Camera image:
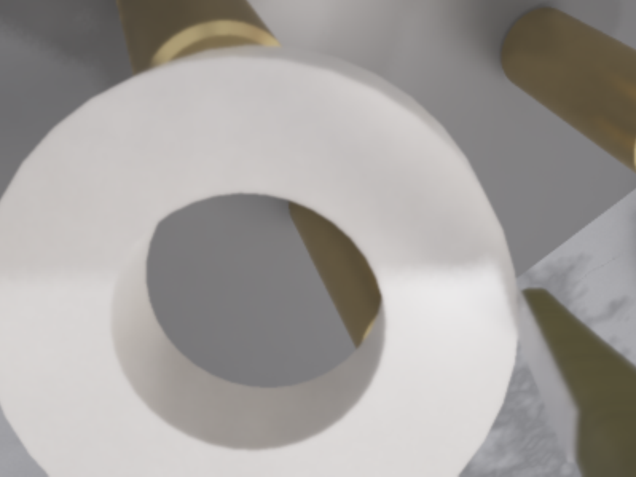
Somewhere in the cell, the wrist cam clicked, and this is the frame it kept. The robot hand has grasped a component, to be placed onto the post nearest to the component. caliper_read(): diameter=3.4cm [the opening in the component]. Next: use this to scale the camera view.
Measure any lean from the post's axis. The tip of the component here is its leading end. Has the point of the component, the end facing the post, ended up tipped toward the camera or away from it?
Away from it

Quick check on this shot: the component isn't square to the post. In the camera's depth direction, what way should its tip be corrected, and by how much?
Toward the camera, 22°

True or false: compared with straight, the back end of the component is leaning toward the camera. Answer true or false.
true

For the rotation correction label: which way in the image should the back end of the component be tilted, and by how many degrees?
Right, 16°

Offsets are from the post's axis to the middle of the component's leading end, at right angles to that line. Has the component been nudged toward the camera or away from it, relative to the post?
Away from it
